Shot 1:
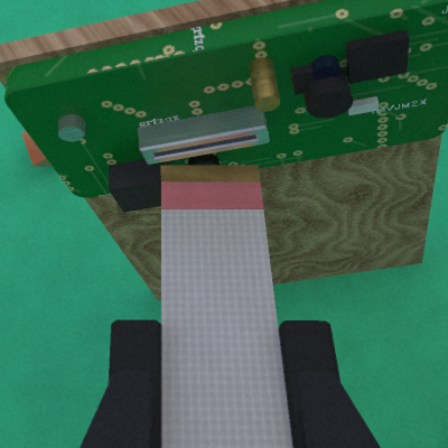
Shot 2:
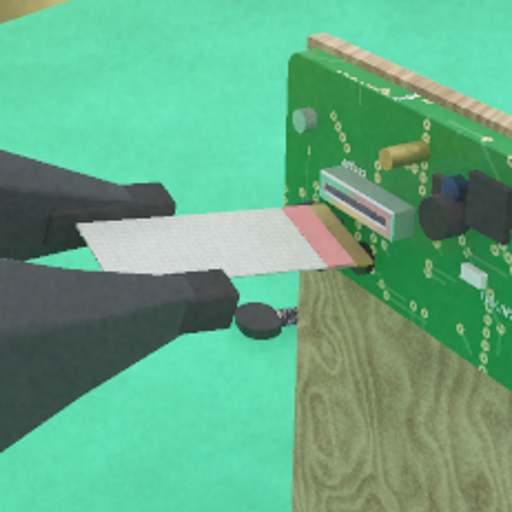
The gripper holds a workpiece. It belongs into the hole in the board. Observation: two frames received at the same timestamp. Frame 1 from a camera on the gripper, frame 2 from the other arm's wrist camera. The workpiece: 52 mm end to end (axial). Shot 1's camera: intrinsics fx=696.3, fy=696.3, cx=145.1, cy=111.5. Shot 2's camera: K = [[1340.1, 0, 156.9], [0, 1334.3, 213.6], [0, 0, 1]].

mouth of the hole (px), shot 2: [353, 204]
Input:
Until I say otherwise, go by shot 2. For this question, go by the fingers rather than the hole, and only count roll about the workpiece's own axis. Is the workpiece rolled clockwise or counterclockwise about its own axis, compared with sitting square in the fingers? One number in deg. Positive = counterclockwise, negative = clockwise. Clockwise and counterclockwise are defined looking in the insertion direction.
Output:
0
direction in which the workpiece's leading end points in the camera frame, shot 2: [0.90, -0.07, 0.44]
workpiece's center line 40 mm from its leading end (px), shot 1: [222, 375]
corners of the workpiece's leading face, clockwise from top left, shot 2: [325, 203], [373, 261], [372, 264], [324, 207]
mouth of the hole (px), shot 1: [204, 147]
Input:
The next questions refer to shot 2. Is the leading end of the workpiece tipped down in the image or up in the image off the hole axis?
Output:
down
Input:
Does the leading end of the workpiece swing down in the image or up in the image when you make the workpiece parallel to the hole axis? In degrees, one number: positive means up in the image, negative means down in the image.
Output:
+7
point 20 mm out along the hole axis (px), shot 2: [261, 226]
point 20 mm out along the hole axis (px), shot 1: [216, 247]
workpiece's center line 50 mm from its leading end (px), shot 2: [104, 255]
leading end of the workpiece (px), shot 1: [209, 166]
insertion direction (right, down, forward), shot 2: [0.89, -0.20, 0.41]
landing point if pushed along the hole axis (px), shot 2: [351, 232]
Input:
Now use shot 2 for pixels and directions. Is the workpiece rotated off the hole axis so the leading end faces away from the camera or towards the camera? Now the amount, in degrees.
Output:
away, 2°
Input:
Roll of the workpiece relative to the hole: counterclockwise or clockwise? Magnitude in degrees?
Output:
clockwise, 14°
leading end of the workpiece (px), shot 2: [348, 233]
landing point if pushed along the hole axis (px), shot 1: [209, 163]
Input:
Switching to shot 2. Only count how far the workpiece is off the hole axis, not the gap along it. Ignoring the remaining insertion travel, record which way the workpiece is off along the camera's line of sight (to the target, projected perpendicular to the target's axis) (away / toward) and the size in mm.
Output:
Away, 3.1 mm
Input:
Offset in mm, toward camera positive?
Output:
-3.1 mm
